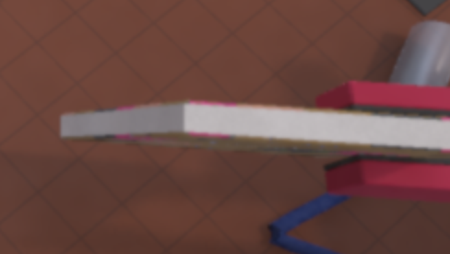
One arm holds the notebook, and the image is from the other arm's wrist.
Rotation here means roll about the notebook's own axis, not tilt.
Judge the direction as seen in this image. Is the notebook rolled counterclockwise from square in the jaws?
No
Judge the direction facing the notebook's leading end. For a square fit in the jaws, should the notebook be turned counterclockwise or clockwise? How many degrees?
13° counterclockwise
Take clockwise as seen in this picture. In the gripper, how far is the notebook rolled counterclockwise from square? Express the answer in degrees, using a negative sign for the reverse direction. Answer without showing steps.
-13
